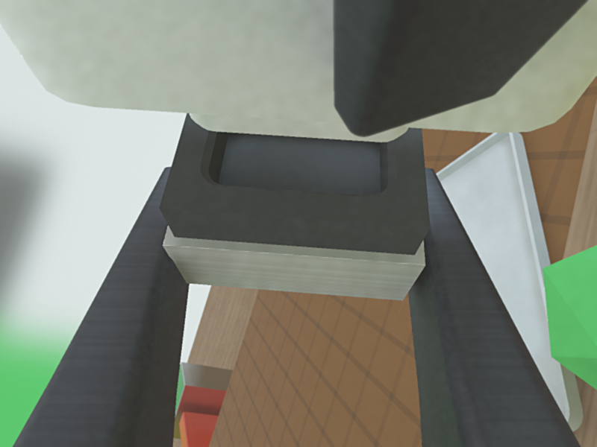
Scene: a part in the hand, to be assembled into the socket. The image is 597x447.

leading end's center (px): [302, 87]
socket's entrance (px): [301, 137]
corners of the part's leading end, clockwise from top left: [218, 39], [397, 49], [402, 143], [193, 129]
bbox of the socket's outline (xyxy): [203, 90, 390, 192]
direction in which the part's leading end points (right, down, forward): [-0.01, 0.50, 0.87]
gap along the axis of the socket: 11 mm
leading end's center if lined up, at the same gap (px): [302, 79]
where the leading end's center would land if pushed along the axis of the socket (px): [301, 144]

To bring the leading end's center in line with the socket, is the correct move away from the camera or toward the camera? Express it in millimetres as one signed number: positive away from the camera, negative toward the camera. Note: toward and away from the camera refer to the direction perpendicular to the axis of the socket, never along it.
1

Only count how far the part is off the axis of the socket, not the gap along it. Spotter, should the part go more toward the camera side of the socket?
No

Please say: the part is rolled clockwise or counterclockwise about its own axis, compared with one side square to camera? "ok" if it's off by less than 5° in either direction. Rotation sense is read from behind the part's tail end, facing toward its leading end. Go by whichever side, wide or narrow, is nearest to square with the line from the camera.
ok

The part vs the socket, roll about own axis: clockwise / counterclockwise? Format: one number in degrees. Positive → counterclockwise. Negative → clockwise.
0
